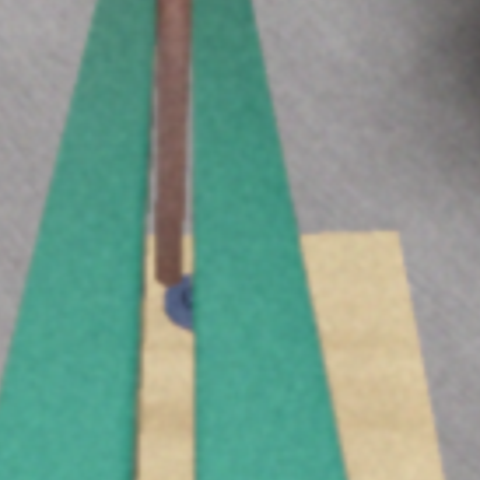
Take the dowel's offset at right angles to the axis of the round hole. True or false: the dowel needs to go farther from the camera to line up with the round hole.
True
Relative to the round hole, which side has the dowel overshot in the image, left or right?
Left
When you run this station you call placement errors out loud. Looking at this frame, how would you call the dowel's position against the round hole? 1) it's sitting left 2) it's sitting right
1
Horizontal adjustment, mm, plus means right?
4.8 mm
